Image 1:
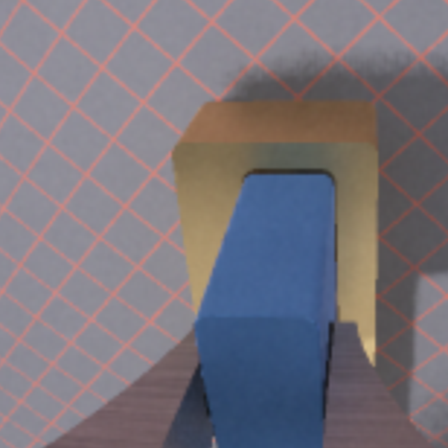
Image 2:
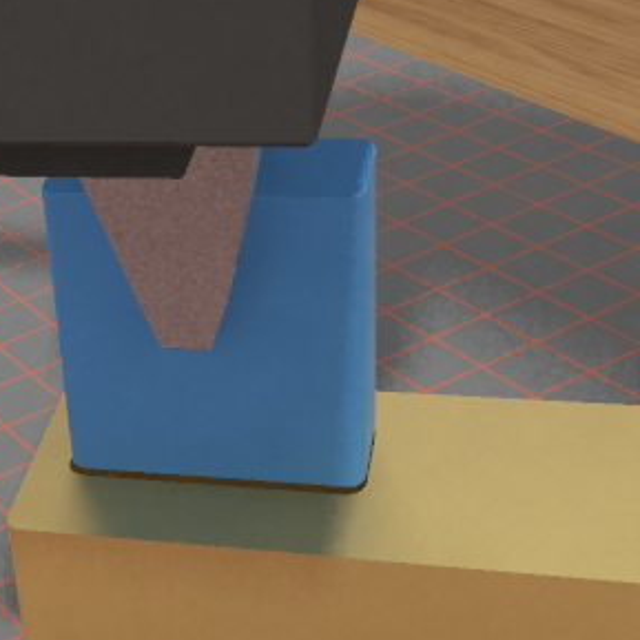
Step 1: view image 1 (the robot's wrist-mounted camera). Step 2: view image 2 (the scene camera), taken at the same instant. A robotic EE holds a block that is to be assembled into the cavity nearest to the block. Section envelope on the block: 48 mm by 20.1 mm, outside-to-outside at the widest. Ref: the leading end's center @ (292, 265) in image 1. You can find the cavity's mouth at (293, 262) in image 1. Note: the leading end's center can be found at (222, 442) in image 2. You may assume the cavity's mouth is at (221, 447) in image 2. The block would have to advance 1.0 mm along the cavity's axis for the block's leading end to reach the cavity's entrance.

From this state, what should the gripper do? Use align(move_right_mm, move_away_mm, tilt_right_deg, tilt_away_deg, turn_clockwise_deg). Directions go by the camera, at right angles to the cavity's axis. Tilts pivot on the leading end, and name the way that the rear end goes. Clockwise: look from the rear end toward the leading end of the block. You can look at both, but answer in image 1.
align(0.0, -0.3, 0, 0, 0)
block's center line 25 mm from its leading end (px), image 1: (281, 332)
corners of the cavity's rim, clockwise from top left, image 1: (241, 168), (335, 169), (338, 342), (258, 341)
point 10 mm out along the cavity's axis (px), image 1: (289, 286)
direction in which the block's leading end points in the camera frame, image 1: [0.01, -0.50, 0.87]
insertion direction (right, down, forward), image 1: [0.01, -0.50, 0.87]
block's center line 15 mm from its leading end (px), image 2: (218, 367)
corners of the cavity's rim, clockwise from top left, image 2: (93, 404), (377, 421), (364, 496), (64, 473)
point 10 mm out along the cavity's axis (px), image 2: (218, 397)
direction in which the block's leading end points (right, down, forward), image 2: [0.14, 0.84, 0.53]
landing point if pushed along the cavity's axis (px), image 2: (222, 447)
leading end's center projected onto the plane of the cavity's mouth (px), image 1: (293, 263)
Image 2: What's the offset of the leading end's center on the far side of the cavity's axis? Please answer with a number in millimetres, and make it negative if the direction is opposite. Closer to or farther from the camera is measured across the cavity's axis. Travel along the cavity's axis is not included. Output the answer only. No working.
-0.1
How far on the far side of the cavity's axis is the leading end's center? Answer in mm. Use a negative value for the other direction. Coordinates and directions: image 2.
-0.1
